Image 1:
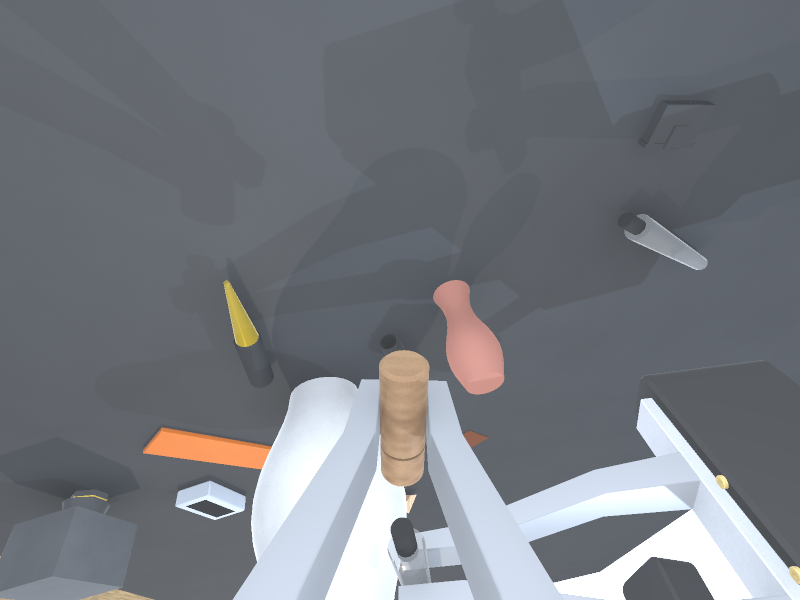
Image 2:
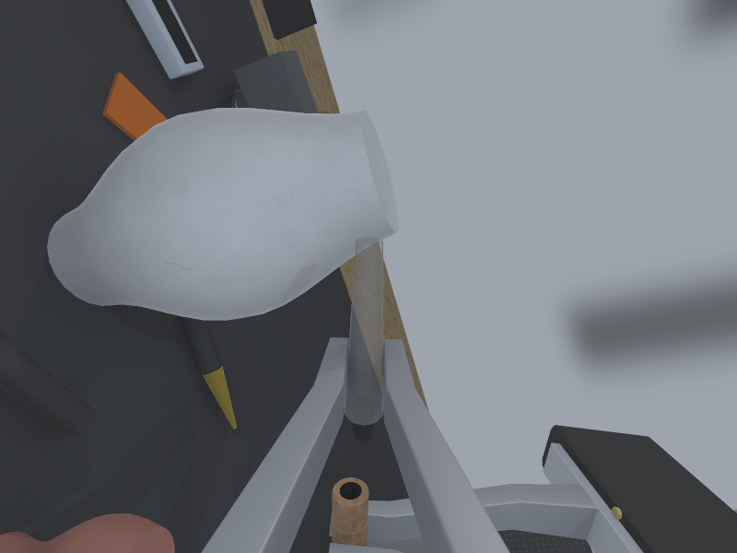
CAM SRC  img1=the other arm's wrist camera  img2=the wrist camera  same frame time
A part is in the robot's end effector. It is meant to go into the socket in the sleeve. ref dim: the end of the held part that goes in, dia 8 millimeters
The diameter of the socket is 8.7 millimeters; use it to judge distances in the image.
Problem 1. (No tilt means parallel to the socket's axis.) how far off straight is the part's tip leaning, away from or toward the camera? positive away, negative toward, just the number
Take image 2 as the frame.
+10°
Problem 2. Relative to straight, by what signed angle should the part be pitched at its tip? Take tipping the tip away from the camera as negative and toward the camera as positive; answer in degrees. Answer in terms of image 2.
+10°
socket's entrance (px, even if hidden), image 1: [402, 468]
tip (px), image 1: [401, 527]
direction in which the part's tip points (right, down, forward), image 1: [-0.17, -0.87, -0.47]
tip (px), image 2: [363, 433]
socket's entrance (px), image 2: [350, 490]
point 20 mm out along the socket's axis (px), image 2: [351, 445]
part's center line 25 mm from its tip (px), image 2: [364, 379]
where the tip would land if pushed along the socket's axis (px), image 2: [361, 490]
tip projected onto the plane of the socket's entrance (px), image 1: [402, 479]
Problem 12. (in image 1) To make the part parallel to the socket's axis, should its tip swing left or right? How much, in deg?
10° right
